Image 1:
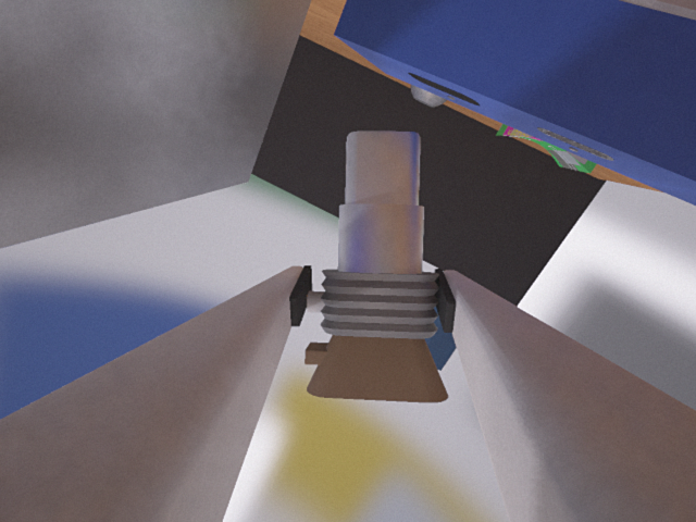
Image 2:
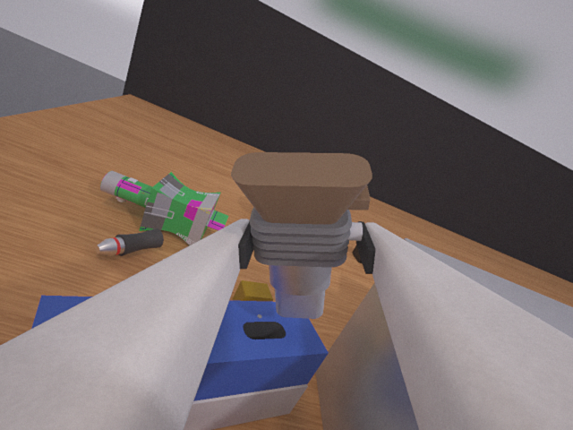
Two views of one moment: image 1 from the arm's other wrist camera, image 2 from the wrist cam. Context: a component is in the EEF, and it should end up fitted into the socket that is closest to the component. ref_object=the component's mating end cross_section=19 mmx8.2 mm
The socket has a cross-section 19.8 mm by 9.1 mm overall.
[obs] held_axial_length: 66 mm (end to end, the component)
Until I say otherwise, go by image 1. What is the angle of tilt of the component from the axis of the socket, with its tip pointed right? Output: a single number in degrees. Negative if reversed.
-24
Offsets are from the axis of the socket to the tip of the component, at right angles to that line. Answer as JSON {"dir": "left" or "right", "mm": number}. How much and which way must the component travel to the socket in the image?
{"dir": "right", "mm": 9}
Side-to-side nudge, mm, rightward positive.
9 mm
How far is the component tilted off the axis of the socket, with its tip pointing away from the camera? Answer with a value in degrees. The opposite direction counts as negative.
19
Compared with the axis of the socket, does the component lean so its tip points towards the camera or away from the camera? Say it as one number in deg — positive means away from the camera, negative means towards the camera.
19
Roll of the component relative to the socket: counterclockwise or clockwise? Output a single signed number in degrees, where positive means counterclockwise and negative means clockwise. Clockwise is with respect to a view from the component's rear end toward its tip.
-26
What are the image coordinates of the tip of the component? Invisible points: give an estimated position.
[383, 135]
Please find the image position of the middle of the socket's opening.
[443, 89]
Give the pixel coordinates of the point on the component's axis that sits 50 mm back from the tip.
[378, 326]
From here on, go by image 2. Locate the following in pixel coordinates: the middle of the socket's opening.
[265, 330]
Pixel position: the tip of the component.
[299, 309]
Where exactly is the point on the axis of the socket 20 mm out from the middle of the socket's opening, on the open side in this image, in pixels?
[284, 294]
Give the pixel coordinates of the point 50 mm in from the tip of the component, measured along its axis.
[300, 215]
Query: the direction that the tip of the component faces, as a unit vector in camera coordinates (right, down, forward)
[0.02, 0.76, 0.65]
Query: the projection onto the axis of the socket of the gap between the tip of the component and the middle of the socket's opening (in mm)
16 mm
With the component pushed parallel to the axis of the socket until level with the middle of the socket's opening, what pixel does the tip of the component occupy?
[283, 336]
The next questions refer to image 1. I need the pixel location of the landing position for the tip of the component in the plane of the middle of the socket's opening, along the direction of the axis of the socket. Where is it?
[412, 73]
